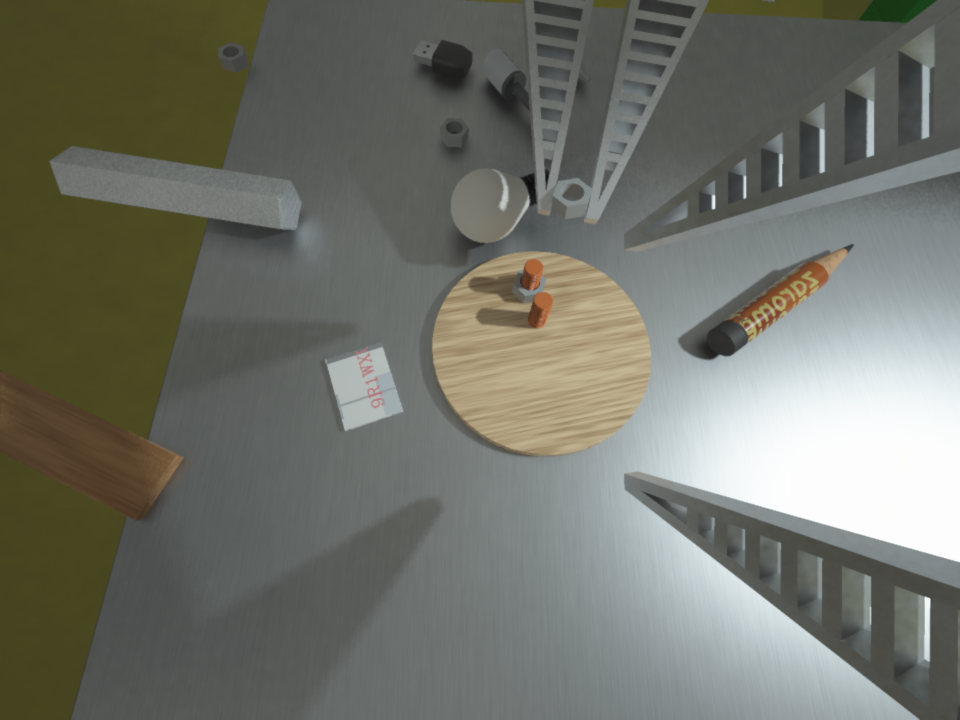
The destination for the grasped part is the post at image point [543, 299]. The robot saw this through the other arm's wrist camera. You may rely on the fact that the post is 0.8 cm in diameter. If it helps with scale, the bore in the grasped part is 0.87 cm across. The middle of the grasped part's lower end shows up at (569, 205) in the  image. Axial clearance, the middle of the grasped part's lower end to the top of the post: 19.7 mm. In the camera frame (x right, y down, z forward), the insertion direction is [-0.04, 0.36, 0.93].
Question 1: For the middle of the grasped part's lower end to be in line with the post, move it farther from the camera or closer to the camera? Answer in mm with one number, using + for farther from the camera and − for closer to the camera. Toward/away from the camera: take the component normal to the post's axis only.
-31.0
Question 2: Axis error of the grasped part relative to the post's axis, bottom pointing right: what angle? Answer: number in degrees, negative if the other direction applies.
+6
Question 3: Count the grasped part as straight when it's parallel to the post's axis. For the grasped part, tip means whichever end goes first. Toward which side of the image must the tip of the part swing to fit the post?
Left
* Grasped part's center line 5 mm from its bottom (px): (571, 195)
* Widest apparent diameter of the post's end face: 19 px
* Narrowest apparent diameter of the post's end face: 17 px
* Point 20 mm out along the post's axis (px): (553, 272)
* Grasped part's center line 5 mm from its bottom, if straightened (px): (572, 196)
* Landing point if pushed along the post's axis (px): (559, 237)
